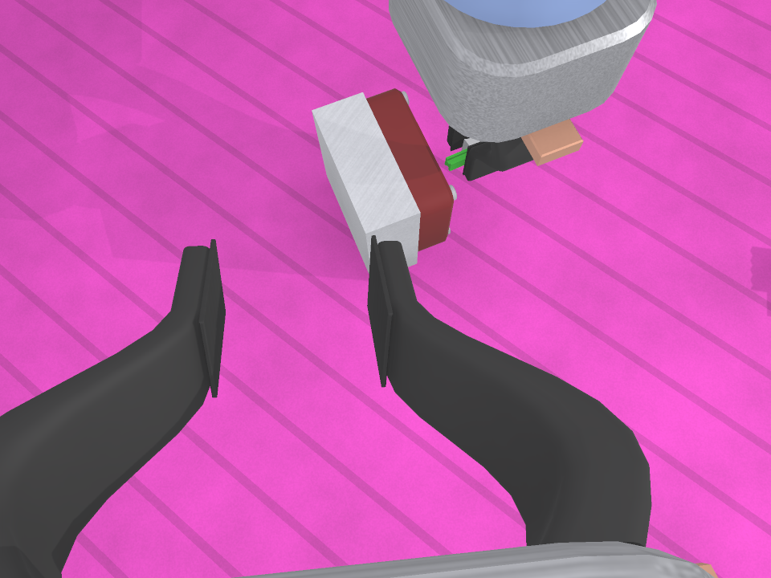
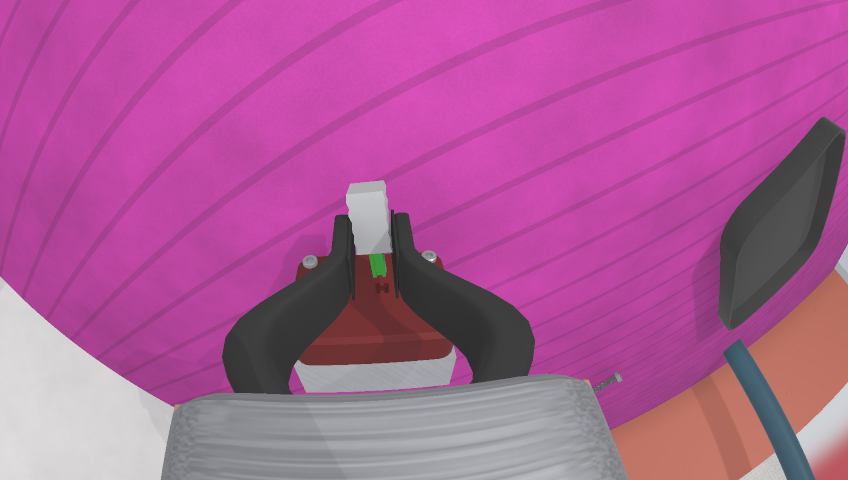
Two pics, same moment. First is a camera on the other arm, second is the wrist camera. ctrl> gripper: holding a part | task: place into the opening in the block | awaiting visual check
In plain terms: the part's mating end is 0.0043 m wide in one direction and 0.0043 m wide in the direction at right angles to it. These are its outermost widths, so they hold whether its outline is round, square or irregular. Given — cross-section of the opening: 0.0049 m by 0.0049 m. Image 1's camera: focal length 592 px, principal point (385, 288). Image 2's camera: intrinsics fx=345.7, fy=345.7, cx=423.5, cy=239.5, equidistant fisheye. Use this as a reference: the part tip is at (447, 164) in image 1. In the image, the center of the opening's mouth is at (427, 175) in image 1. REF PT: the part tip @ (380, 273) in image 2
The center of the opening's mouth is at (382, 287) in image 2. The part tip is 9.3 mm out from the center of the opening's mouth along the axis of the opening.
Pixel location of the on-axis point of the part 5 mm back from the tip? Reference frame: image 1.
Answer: (457, 160)
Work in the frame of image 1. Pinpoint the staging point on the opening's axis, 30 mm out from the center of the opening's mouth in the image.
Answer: (492, 151)
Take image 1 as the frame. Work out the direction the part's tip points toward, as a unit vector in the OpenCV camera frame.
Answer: [-0.87, 0.41, -0.27]
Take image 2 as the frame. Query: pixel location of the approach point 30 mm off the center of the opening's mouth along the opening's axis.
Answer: (380, 220)
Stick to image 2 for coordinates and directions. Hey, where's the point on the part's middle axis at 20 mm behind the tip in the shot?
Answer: (371, 221)
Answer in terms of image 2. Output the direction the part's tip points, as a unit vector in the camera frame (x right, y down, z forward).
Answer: [0.07, 0.84, 0.53]
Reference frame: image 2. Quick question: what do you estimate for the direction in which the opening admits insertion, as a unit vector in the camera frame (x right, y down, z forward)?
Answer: [-0.06, 0.77, 0.63]
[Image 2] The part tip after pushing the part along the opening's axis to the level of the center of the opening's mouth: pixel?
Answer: (380, 291)
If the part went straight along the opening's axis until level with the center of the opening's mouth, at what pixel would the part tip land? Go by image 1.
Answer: (427, 172)
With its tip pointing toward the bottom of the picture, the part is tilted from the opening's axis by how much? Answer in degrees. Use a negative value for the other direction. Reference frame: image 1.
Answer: 2
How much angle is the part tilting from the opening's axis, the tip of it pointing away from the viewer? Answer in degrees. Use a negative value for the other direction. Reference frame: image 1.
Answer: -10
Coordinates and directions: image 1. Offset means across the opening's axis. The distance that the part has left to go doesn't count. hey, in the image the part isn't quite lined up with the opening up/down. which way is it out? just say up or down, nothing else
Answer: up
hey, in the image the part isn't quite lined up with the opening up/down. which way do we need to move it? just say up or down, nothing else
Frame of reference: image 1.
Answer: down
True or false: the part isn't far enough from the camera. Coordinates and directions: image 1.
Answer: True
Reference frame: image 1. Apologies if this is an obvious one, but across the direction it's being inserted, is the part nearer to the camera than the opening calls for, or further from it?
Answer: nearer
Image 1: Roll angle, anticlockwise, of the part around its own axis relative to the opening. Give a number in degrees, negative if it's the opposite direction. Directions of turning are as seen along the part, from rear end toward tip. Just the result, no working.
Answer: -5
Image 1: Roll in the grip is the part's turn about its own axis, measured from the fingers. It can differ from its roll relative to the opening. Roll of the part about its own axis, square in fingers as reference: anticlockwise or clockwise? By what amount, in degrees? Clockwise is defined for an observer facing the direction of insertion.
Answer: clockwise, 6°
